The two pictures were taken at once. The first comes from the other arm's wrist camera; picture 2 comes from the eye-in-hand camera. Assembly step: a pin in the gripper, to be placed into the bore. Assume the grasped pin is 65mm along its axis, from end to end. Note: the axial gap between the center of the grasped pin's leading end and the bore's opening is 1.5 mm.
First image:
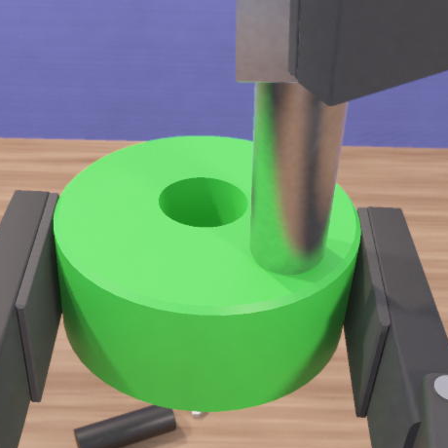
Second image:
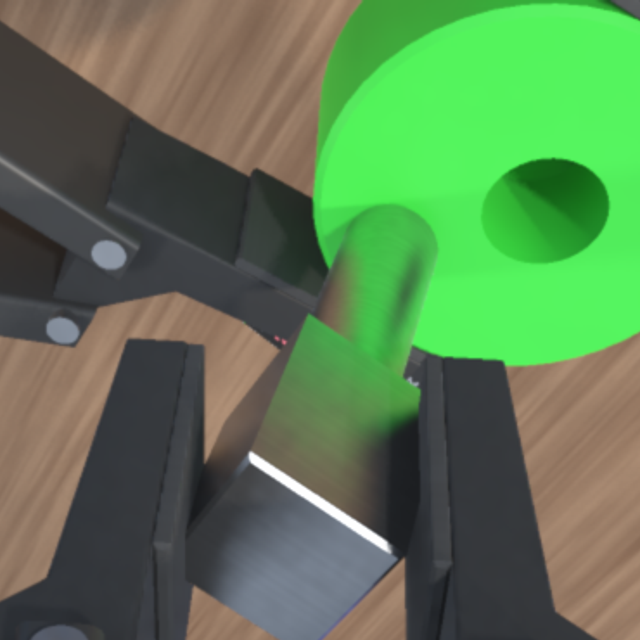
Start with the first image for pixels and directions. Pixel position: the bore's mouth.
[203, 201]

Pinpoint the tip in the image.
[287, 245]

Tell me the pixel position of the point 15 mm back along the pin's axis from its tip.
[293, 178]

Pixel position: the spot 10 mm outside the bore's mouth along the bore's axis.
[205, 151]

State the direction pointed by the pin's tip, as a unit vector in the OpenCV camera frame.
[0.02, 0.60, 0.80]

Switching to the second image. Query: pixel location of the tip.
[390, 249]

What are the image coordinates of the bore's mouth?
[544, 212]

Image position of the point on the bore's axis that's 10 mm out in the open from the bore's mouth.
[550, 260]

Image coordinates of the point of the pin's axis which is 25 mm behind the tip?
[355, 347]

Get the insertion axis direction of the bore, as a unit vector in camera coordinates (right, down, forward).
[0.07, -0.73, 0.68]

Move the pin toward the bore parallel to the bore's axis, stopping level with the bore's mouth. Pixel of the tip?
[390, 241]

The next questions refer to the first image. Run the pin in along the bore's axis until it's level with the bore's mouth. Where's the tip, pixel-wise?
[286, 252]

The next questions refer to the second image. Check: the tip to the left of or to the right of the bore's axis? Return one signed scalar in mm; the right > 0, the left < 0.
-20

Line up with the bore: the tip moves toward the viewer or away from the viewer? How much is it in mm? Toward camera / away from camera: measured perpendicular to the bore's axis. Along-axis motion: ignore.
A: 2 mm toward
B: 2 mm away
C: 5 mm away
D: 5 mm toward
A

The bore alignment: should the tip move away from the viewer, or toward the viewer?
toward

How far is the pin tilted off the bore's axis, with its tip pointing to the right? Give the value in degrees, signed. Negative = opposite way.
+8

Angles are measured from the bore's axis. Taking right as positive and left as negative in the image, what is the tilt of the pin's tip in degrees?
8°

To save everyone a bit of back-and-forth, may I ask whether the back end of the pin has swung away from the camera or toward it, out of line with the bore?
Toward

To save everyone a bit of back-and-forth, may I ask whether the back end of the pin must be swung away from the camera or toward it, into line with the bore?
Away

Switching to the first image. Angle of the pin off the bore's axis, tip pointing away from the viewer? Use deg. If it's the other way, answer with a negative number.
+13

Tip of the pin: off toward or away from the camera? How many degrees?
Away, 13°

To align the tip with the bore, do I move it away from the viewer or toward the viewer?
away

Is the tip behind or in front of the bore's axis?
in front
